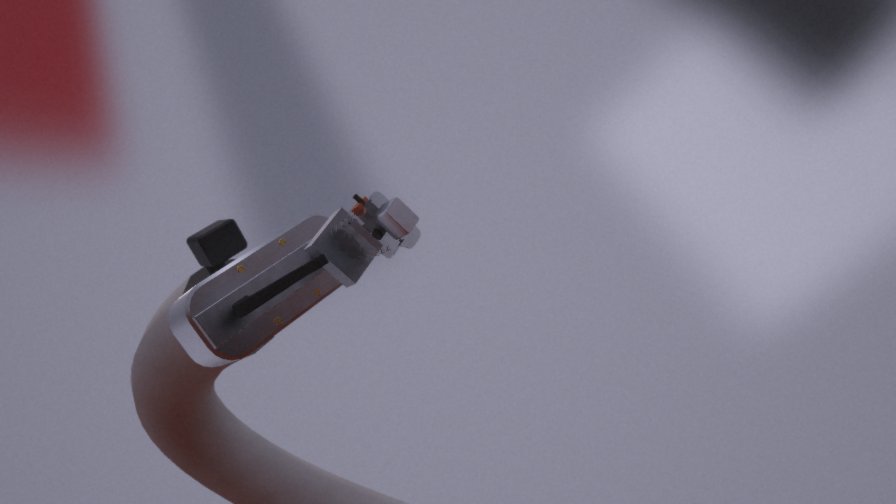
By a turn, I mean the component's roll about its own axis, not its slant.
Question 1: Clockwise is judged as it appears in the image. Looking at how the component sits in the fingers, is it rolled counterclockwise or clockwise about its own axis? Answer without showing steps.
Counterclockwise
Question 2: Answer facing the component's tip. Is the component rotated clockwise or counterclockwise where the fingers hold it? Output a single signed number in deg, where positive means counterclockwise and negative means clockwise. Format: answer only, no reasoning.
15.9
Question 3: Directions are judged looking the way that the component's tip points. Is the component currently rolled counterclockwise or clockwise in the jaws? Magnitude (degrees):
Clockwise, 15.9°
